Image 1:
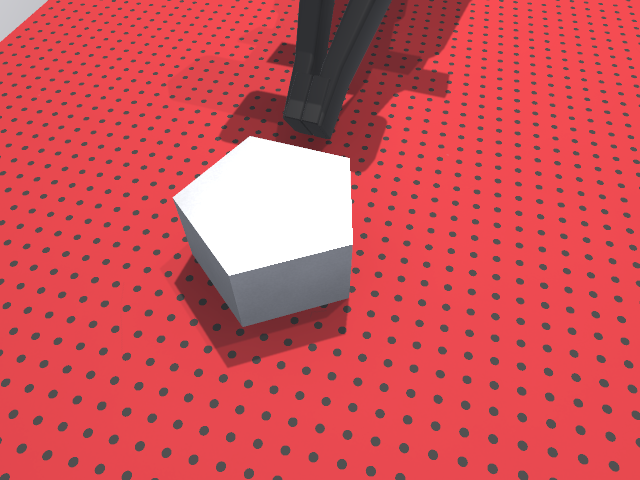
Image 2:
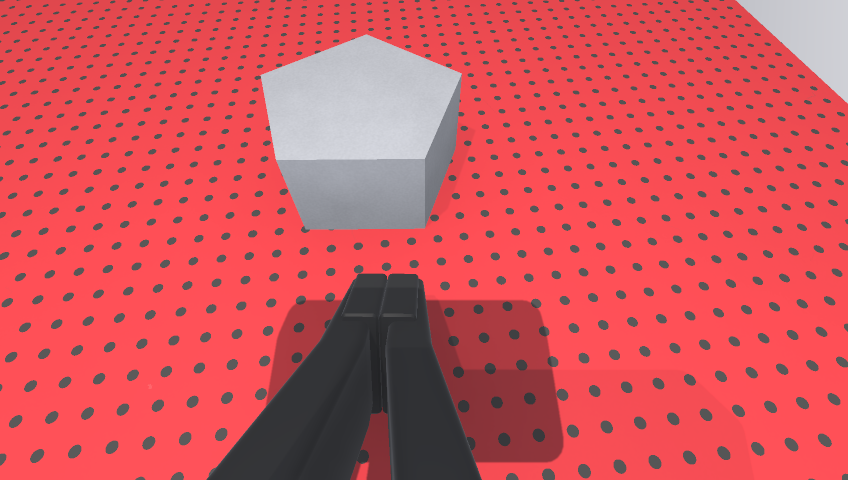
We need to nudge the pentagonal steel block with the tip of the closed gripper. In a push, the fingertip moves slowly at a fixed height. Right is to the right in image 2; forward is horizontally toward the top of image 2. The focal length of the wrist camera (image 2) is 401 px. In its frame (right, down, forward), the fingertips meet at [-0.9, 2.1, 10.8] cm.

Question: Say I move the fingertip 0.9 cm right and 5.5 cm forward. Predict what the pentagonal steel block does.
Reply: It slides, and turns counterclockwise by about 25° (seen from above).

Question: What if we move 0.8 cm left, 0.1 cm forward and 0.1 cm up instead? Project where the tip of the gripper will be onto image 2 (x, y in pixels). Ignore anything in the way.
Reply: [359, 312]

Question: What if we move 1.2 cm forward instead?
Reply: [391, 277]
